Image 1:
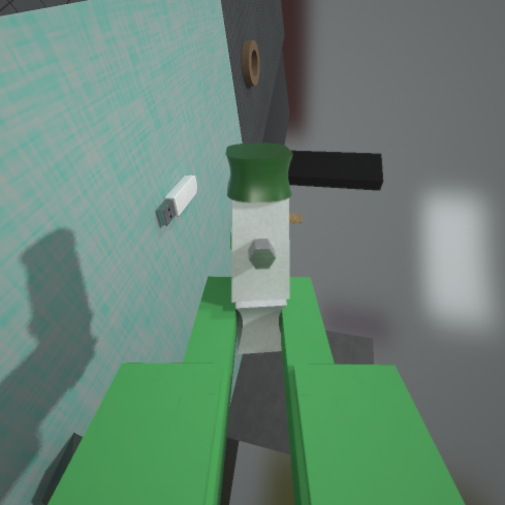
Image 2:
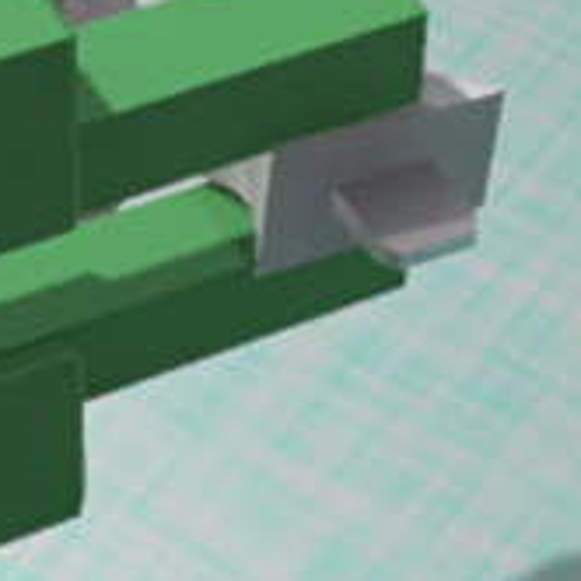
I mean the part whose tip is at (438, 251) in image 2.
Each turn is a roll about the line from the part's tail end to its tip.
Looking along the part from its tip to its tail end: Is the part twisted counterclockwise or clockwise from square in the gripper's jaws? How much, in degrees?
Clockwise, 5 degrees
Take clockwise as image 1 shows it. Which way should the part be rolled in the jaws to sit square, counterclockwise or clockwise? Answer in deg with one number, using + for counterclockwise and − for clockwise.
-5
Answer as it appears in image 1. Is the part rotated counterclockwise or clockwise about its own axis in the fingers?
Counterclockwise
